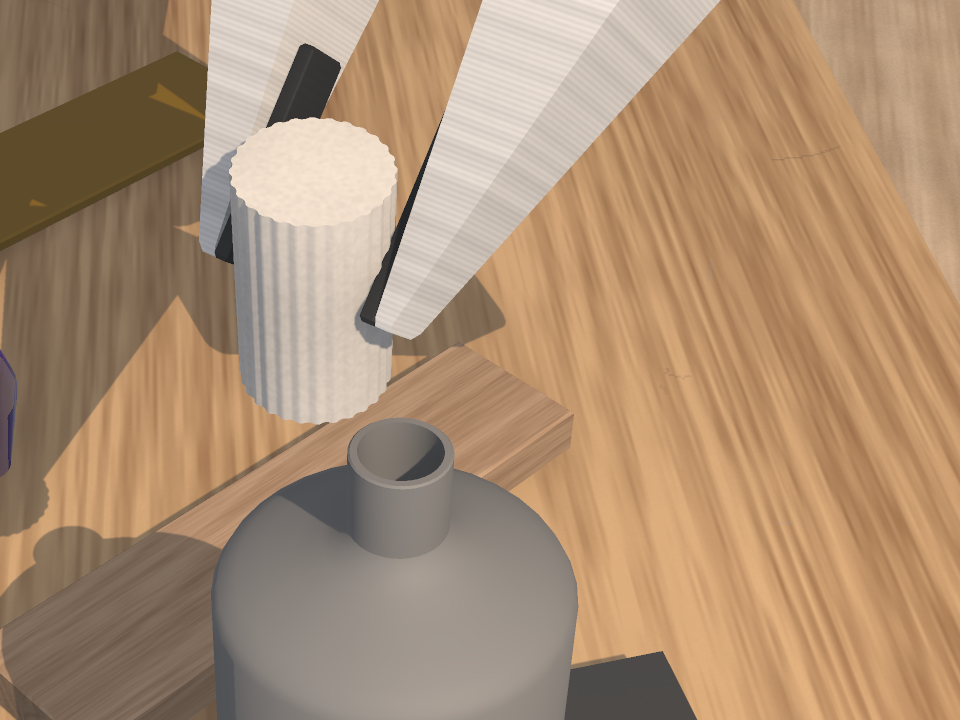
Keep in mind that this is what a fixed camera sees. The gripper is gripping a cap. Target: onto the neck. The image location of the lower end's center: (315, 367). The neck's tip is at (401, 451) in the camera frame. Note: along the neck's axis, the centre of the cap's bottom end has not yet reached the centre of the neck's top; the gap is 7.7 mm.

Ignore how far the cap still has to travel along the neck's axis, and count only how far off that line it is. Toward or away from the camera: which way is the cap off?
Away from the camera

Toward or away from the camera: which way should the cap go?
Toward the camera

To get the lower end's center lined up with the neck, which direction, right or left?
right

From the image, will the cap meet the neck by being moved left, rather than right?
No

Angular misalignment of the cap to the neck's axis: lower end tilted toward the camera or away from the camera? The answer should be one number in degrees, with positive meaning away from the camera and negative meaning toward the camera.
7

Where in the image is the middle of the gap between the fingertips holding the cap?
(305, 295)

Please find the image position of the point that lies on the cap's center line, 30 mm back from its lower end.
(313, 177)

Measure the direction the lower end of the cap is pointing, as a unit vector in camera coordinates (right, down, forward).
[-0.05, 0.69, 0.72]

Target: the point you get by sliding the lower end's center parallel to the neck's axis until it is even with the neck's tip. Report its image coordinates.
(315, 416)
